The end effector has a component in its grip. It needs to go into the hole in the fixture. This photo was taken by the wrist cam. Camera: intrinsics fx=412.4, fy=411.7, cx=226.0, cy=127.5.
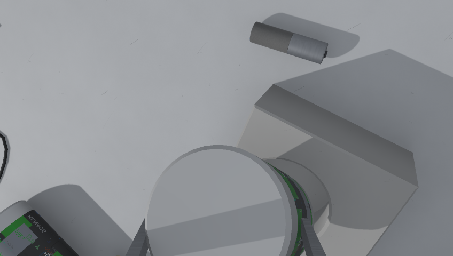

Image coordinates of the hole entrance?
(279, 204)
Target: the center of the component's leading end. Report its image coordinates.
(264, 218)
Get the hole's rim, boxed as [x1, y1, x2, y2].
[233, 160, 328, 245]
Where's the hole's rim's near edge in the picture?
(297, 165)
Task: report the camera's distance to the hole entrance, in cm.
27.4 cm
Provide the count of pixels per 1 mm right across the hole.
1.6
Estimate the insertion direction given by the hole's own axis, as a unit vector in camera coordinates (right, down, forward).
[0.33, -0.34, 0.88]
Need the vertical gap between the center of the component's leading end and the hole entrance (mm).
18 mm
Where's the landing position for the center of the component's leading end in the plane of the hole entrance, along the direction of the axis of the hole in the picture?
(271, 203)
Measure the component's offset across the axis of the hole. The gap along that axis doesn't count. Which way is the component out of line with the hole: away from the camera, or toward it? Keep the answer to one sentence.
It is out of line away from the camera.
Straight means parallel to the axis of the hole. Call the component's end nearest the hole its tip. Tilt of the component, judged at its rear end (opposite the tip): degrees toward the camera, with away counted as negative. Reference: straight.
30°
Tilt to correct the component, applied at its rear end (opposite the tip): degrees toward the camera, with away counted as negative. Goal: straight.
-30°
